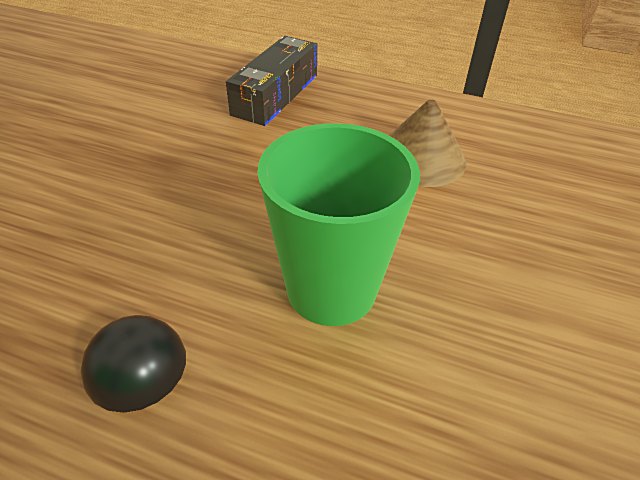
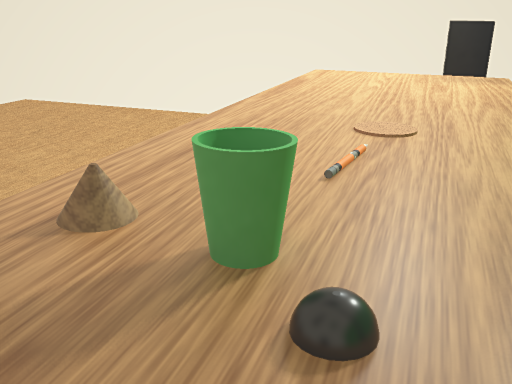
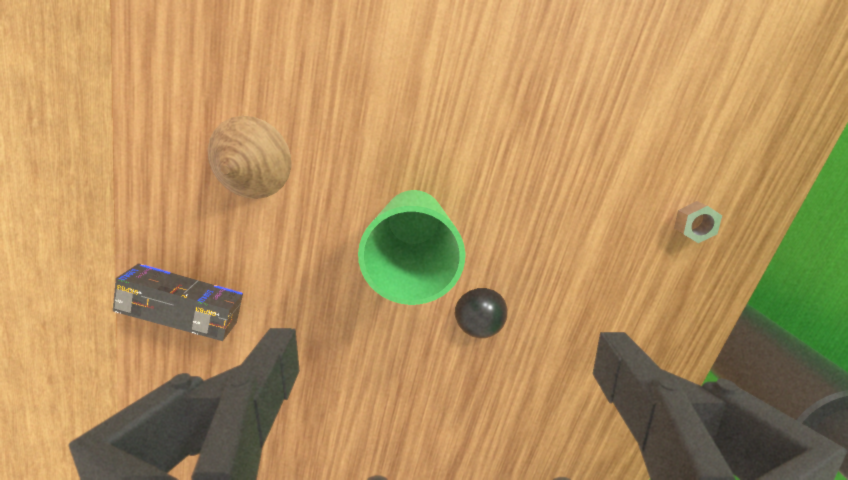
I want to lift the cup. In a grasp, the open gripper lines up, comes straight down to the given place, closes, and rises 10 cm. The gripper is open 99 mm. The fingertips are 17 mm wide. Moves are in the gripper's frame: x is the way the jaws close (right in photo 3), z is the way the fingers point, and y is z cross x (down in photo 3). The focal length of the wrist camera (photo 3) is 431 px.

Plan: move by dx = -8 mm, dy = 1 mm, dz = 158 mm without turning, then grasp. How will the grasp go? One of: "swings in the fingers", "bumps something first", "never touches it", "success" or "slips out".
success
